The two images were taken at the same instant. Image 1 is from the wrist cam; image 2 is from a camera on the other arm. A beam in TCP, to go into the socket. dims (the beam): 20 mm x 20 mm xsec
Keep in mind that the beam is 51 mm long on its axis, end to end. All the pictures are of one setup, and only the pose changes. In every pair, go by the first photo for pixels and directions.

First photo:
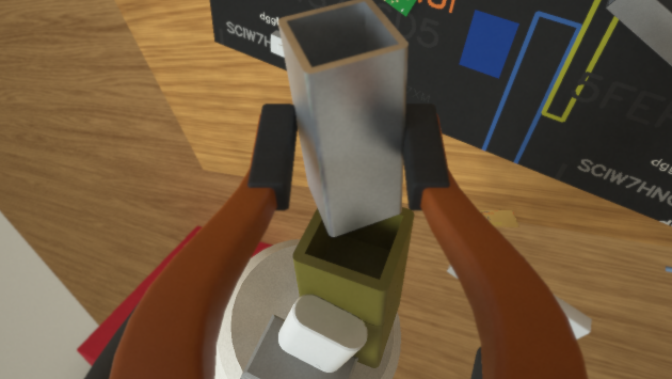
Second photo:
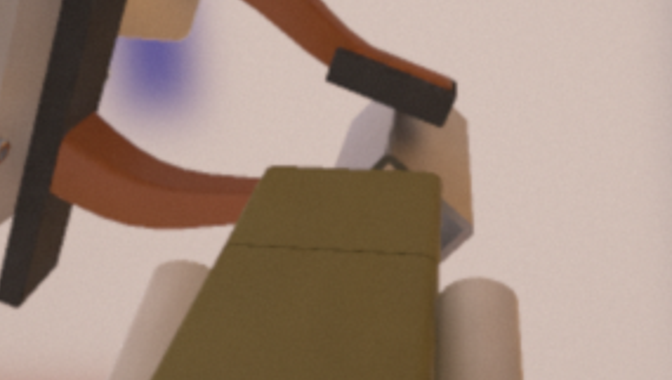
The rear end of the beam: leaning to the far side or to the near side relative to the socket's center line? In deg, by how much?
1° to the far side

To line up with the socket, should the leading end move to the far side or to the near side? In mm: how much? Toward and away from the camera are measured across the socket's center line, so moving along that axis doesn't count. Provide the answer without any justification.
6 mm to the near side

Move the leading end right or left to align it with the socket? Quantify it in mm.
1 mm right

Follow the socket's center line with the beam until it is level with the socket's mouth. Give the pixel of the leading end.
(353, 216)

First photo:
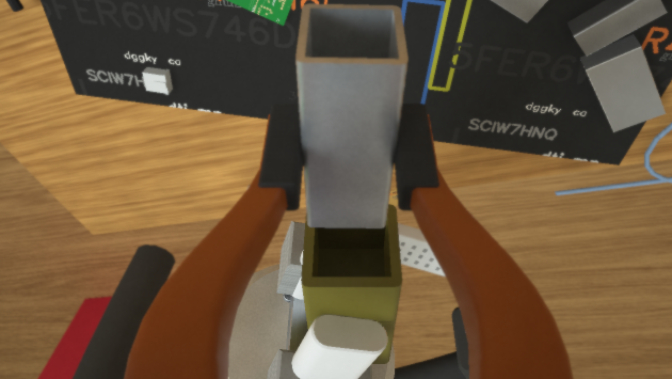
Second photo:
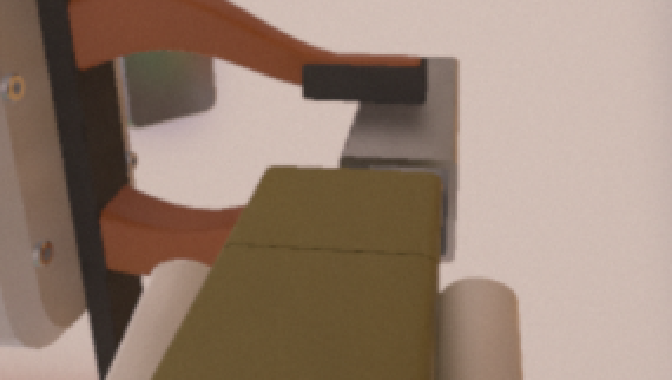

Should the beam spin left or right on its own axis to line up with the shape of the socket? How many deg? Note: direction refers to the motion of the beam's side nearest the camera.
0°

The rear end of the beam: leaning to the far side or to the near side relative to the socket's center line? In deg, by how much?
0°

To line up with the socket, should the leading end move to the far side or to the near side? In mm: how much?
6 mm to the near side

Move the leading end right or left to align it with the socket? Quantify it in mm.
1 mm right

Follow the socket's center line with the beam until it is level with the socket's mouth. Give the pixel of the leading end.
(346, 225)

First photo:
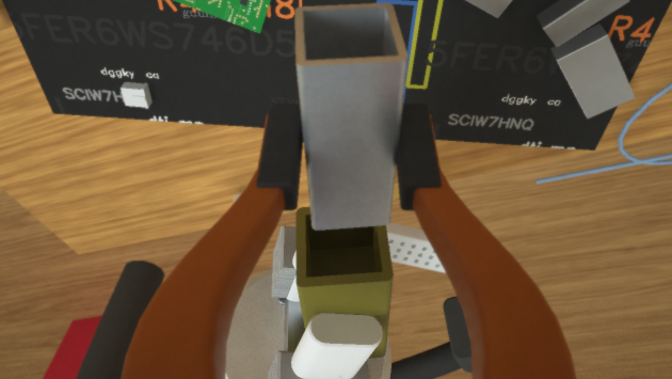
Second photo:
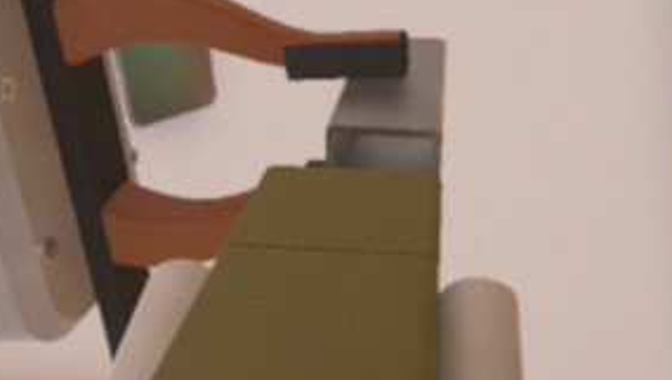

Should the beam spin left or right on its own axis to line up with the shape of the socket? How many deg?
1° left

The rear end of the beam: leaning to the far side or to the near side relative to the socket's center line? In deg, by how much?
0°

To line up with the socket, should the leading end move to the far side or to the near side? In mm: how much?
3 mm to the near side

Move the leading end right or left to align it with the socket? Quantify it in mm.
2 mm left

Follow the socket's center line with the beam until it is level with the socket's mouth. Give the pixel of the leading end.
(349, 233)

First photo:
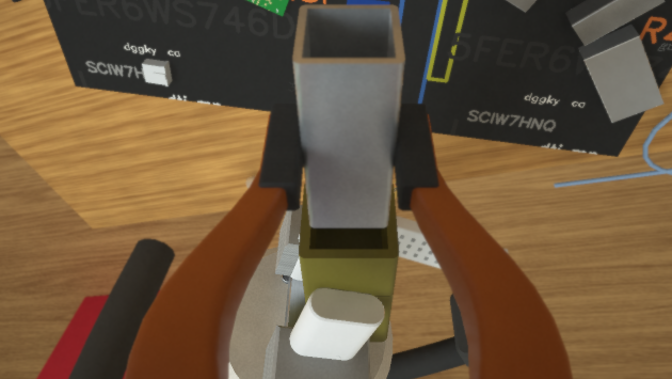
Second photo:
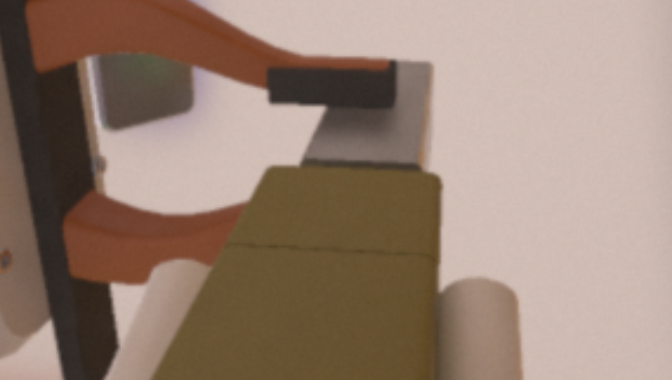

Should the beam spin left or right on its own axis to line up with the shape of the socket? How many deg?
0°

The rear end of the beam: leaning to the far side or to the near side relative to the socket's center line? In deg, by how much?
0°

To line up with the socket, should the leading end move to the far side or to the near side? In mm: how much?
0 mm

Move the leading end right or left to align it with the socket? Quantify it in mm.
0 mm

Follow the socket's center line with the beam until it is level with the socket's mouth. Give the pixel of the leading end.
(348, 216)
